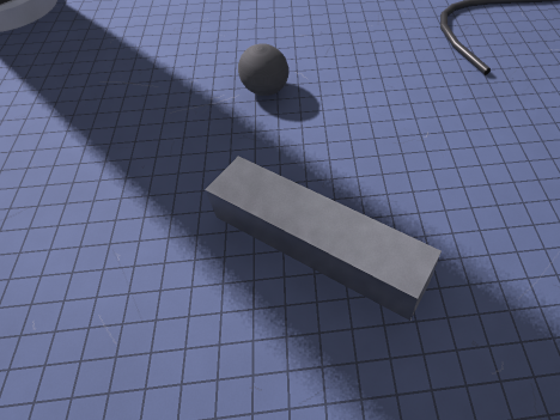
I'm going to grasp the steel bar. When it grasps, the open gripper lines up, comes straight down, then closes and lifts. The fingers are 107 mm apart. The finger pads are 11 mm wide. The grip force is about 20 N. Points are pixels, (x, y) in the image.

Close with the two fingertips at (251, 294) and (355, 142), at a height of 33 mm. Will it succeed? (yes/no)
no
